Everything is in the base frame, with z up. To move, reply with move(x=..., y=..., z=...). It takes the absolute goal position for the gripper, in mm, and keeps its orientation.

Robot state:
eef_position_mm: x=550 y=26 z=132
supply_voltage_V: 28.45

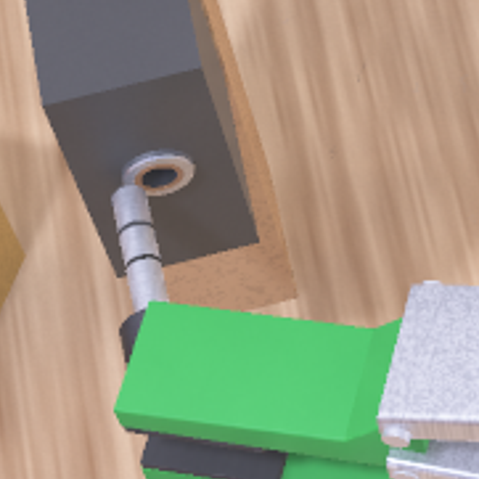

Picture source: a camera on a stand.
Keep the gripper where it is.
move(x=550, y=26, z=132)
